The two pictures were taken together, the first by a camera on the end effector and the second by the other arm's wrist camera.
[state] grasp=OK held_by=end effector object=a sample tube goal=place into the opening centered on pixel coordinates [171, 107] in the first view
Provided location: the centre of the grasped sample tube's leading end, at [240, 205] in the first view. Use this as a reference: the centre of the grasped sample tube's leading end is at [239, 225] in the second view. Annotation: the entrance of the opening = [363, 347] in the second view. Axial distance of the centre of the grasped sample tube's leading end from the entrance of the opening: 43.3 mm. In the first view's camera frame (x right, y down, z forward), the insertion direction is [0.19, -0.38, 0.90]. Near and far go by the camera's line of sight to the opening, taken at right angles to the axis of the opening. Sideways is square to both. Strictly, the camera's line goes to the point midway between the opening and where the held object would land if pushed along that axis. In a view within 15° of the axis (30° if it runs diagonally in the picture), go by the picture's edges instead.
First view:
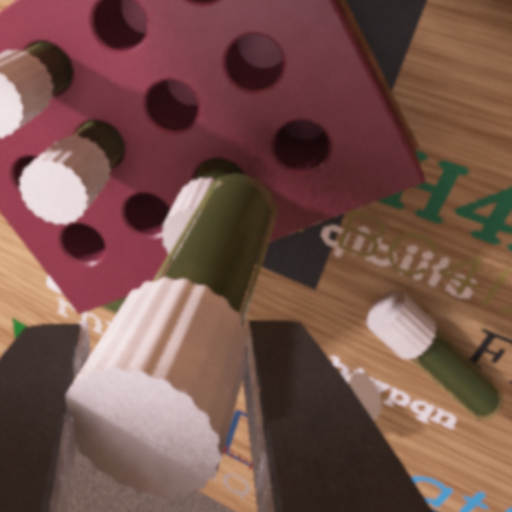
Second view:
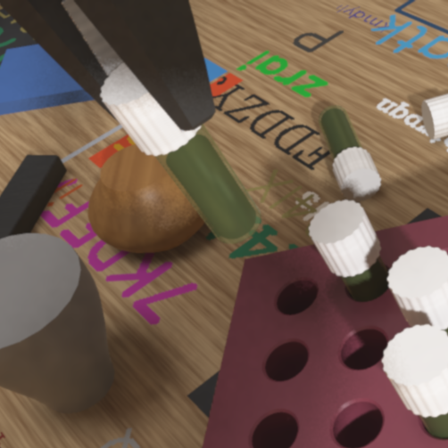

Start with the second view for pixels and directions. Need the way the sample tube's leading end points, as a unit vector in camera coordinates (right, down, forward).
[0.33, 0.52, 0.79]
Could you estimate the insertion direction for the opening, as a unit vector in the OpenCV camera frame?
[0.36, 0.57, 0.74]
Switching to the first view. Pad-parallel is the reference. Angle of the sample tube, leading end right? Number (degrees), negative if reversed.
19
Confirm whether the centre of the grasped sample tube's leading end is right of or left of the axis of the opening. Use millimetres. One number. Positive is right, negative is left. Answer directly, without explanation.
23.6
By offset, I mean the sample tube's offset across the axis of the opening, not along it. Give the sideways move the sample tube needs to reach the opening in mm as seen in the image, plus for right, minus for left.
-23.6 mm
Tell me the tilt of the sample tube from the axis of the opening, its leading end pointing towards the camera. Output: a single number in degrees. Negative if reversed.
0
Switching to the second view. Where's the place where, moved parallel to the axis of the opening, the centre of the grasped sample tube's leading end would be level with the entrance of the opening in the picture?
[304, 319]
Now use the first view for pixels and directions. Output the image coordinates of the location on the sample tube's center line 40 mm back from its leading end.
[169, 366]
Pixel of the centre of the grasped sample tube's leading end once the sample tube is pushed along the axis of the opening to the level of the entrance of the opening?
[265, 119]
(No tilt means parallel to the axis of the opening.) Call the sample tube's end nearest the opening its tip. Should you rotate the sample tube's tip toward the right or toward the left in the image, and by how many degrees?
Toward the left, 4°
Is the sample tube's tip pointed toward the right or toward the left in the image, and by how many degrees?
Toward the right, 4°
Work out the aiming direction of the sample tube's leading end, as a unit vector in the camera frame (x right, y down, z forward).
[0.25, -0.34, 0.91]
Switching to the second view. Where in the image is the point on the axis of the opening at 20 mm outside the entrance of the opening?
[337, 306]
